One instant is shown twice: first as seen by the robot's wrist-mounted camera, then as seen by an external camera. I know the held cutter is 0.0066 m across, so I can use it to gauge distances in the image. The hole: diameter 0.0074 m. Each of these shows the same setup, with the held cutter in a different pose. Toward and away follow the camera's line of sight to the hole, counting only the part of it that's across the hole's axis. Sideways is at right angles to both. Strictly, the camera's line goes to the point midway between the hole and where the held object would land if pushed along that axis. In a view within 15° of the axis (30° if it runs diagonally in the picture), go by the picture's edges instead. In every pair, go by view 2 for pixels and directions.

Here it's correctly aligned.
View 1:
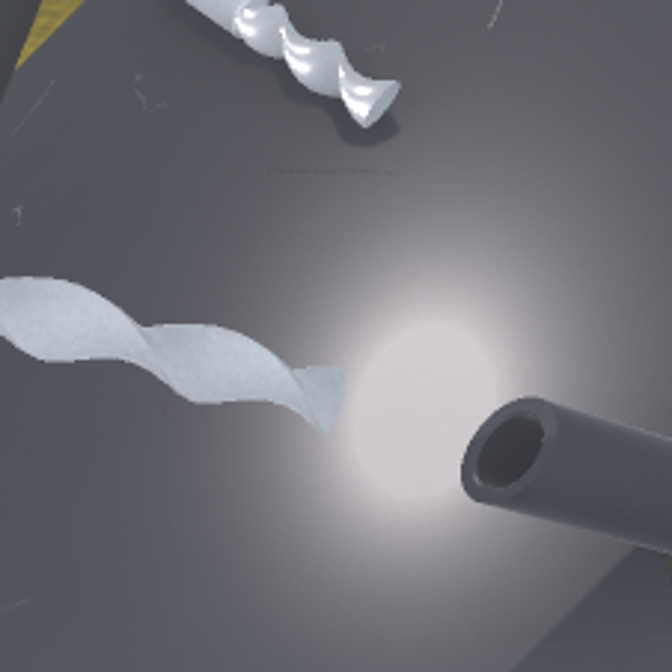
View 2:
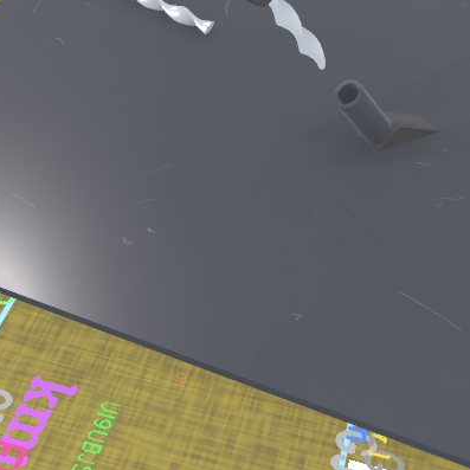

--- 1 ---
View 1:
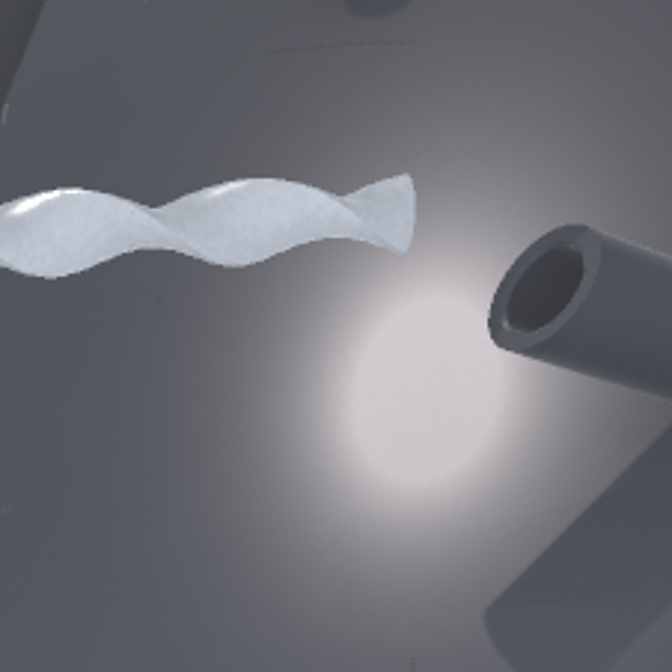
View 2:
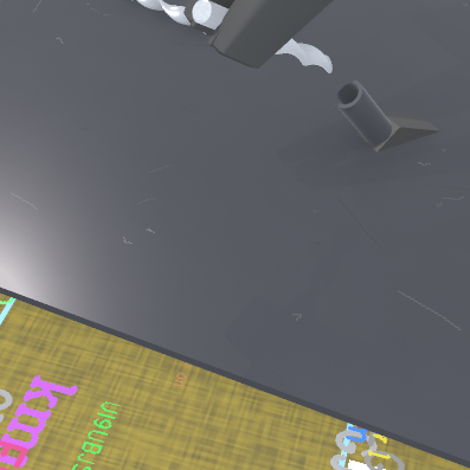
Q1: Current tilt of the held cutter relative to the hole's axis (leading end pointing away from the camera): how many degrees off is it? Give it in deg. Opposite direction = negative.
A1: 9.0
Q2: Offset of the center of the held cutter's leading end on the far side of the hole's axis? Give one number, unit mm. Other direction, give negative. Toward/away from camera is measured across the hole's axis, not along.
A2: 1.8
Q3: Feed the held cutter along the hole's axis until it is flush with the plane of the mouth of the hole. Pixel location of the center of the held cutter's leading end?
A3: [347, 88]

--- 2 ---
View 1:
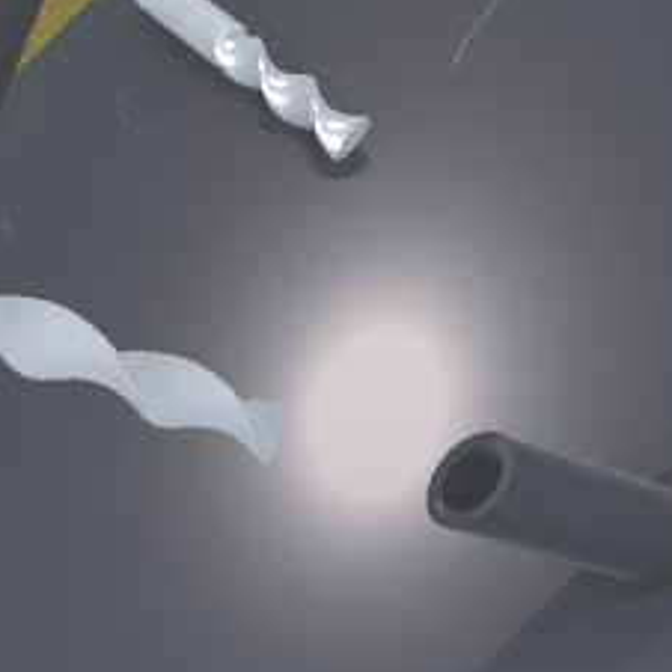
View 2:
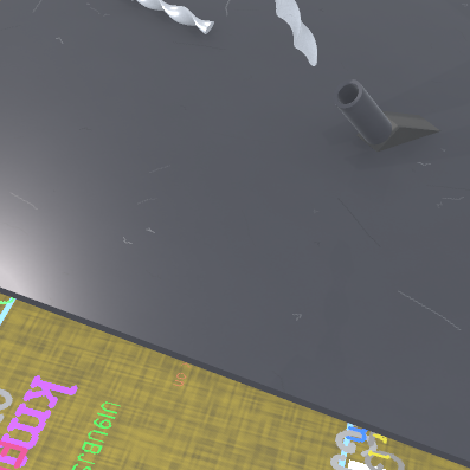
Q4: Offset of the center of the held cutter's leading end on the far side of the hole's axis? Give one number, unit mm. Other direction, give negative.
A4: -0.2
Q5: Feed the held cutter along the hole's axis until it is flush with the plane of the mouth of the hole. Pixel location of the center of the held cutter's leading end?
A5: [344, 96]

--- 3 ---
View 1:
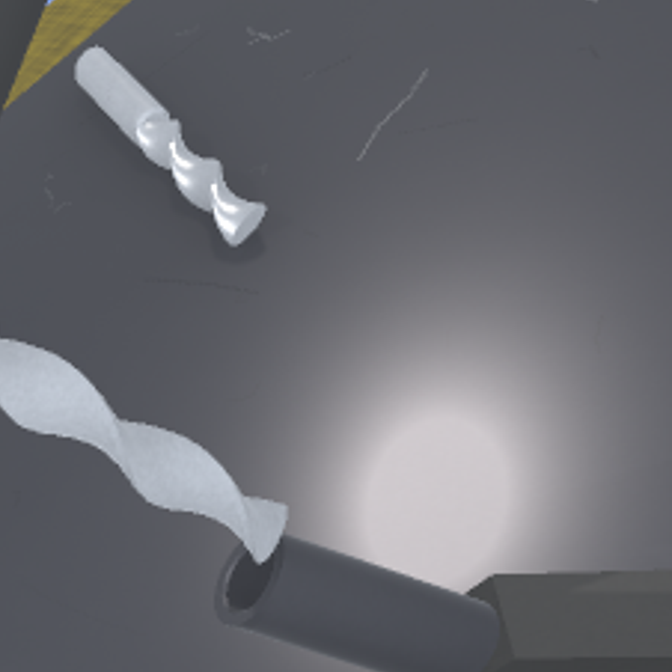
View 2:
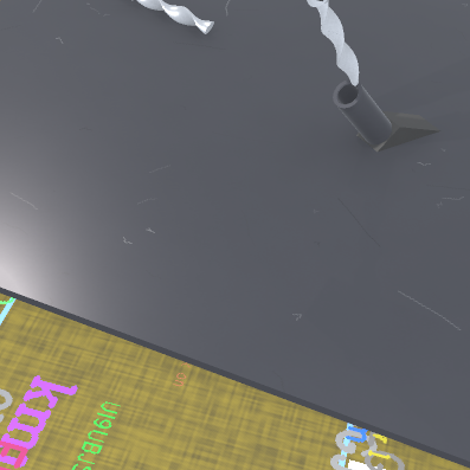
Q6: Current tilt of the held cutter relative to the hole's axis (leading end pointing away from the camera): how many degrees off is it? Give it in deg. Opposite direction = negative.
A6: -4.7
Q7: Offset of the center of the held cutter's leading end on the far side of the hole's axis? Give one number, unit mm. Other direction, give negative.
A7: 2.2
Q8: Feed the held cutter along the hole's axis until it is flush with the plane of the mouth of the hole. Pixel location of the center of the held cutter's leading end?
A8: [355, 80]
